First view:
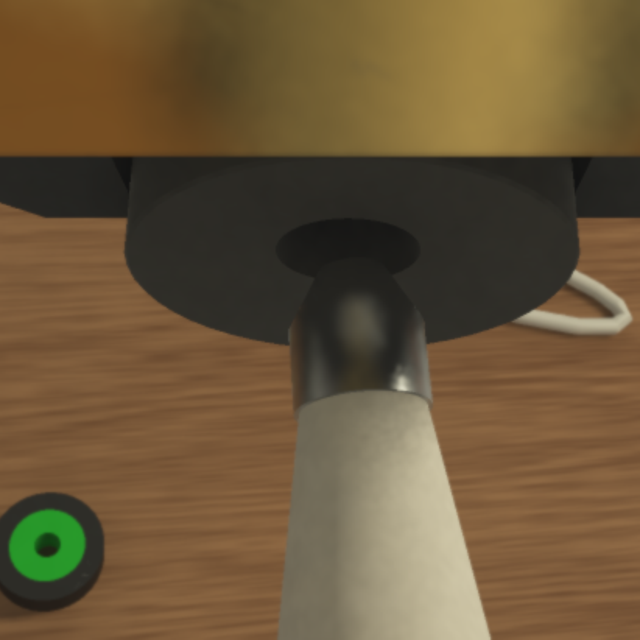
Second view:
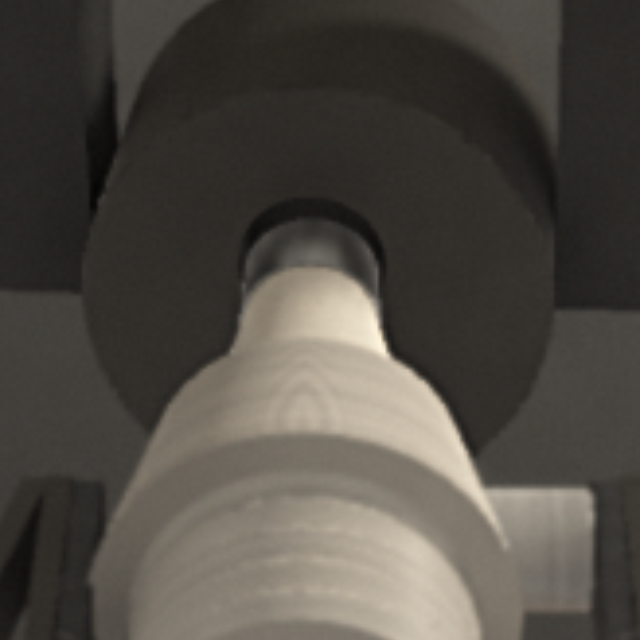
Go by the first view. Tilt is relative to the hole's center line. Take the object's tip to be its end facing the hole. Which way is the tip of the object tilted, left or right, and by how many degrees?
Left, 4 degrees
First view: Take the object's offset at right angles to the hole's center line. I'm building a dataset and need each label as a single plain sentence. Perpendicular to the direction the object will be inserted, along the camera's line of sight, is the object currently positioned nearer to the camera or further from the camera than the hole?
It is positioned nearer to the camera.
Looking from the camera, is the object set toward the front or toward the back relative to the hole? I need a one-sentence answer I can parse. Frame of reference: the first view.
It is set toward the front.
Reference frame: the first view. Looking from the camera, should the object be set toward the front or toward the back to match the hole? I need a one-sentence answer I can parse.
It should be set toward the back.
